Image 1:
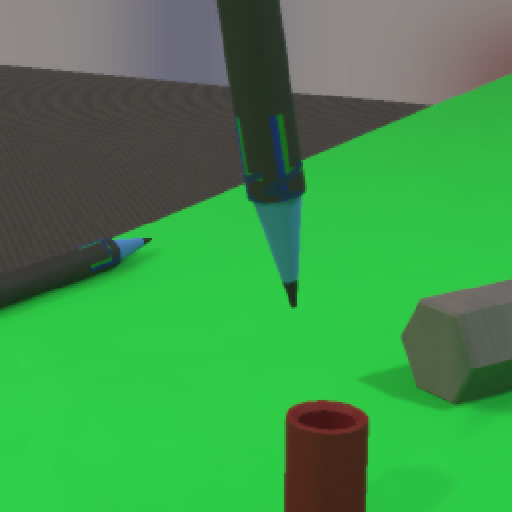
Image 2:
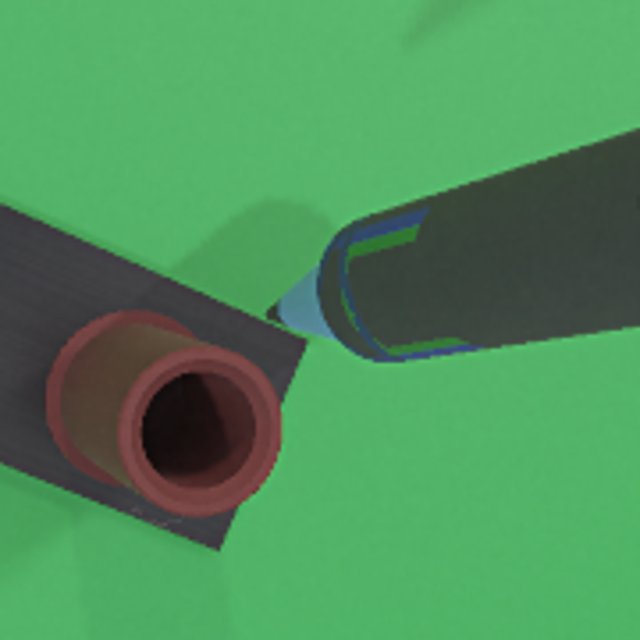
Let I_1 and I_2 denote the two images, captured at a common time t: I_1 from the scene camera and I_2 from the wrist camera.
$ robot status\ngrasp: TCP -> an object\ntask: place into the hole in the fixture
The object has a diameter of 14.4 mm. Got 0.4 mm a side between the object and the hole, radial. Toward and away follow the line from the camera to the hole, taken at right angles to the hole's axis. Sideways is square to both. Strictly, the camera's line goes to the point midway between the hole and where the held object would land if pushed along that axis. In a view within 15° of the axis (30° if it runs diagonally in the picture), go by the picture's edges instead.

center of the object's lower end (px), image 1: (294, 306)
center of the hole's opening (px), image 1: (327, 415)
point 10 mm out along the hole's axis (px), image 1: (328, 379)
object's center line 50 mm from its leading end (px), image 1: (264, 113)
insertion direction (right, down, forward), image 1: [0.02, 0.97, 0.25]
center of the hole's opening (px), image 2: (202, 431)
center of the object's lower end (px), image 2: (271, 314)
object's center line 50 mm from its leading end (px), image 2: (483, 265)
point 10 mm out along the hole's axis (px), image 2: (223, 441)
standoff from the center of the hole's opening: 34.8 mm
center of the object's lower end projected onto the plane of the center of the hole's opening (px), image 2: (193, 297)
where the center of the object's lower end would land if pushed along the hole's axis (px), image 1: (291, 436)
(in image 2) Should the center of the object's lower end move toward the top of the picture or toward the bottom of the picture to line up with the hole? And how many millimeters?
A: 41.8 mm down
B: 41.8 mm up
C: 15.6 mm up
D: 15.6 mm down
D
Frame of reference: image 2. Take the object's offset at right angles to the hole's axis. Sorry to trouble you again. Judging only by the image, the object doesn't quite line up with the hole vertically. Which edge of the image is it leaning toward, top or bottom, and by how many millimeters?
Top, 15.6 mm
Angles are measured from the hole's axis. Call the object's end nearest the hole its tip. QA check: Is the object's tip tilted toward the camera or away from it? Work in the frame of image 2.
The tip is tilted 2° toward the camera.
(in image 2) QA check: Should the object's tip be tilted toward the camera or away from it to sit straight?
The tip should be tilted 2° away from the camera.
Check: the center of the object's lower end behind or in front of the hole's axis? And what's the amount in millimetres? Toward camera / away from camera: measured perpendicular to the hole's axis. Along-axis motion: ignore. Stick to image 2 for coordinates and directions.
in front, 7.2 mm
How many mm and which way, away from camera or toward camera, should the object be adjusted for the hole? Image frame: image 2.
7.2 mm away from the camera.
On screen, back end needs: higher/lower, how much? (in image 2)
Lower, 10°
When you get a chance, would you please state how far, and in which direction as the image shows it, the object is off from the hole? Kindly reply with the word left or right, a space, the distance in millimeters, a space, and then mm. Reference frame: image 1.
left 8.9 mm
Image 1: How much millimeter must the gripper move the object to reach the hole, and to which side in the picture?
8.9 mm to the right
